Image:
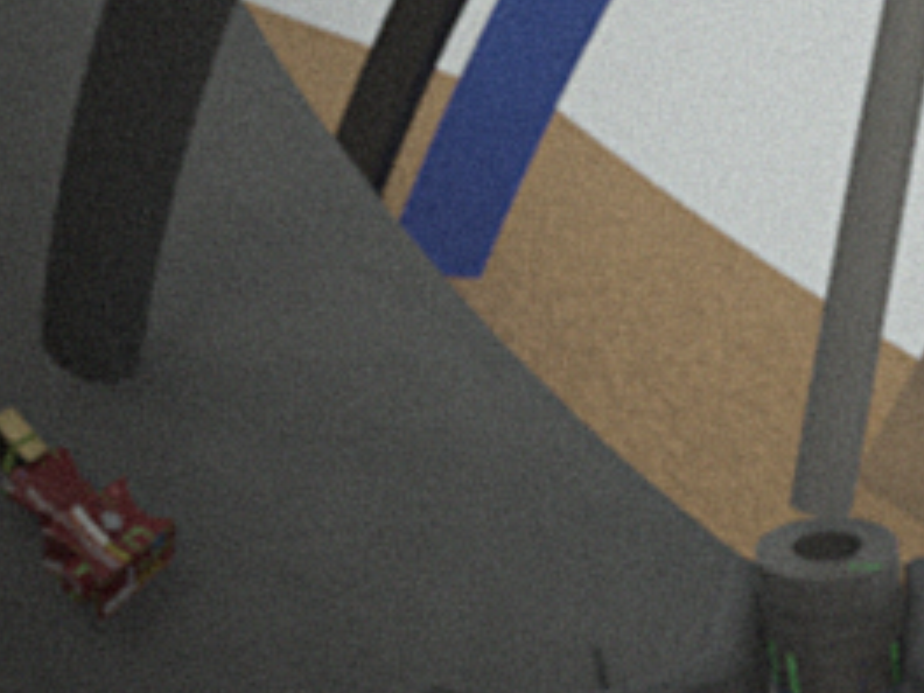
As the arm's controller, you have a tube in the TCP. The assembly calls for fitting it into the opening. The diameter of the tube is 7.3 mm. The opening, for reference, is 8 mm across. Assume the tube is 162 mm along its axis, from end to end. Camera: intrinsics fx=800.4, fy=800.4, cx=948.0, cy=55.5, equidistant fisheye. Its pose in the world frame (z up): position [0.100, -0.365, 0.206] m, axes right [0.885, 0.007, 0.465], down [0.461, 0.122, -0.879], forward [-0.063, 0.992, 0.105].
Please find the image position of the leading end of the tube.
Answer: x=820, y=508

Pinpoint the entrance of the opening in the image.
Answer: x=826, y=546

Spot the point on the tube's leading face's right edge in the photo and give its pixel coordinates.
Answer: x=851, y=513

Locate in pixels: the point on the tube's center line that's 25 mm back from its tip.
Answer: x=856, y=302

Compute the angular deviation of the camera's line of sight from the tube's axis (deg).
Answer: 74

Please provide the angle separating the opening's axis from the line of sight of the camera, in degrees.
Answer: 62

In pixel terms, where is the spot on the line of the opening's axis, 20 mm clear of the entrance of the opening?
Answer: x=812, y=383

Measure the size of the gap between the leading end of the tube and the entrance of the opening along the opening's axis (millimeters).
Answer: 3.6

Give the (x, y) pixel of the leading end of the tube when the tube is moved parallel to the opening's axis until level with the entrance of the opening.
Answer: x=823, y=535

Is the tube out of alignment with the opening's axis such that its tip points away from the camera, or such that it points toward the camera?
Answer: Toward

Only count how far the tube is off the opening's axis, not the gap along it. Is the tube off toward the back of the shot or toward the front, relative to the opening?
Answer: Toward the back

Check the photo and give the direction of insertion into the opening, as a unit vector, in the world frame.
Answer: [0.50, 0.00, -0.86]

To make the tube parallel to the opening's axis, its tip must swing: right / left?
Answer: Right

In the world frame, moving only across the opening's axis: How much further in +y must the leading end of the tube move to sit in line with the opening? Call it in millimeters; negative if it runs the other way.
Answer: -2.7

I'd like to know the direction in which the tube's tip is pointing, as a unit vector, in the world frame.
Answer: [0.31, -0.18, -0.93]
